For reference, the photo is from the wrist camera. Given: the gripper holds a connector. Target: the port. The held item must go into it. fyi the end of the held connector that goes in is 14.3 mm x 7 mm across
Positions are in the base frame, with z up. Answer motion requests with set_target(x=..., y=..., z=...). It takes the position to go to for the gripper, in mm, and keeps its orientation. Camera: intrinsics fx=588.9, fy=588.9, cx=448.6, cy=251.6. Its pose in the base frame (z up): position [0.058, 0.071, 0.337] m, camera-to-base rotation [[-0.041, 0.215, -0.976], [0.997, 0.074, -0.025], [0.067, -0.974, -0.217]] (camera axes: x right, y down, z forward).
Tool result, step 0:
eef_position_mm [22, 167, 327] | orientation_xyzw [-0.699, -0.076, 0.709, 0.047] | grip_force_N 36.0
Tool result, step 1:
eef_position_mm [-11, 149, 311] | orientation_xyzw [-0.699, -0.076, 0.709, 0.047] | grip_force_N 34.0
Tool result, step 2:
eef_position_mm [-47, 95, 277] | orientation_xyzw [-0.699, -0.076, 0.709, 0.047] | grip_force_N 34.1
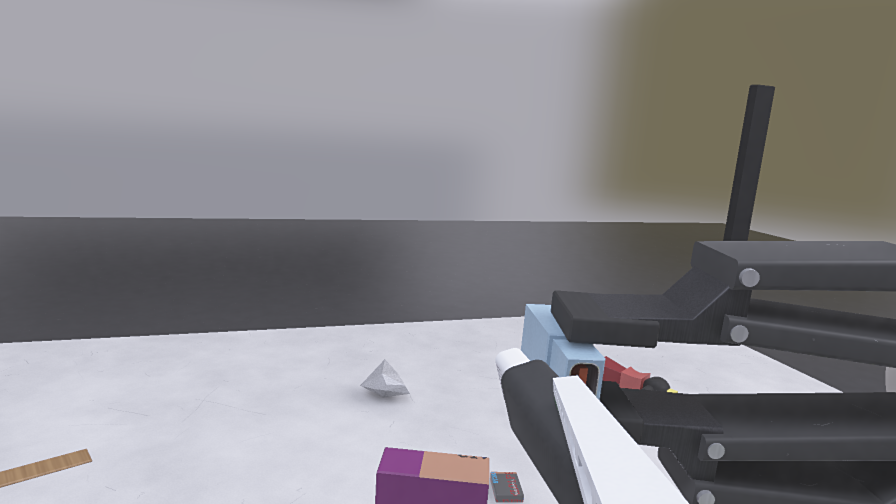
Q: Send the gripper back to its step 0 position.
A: set_target(x=22, y=167, z=327)
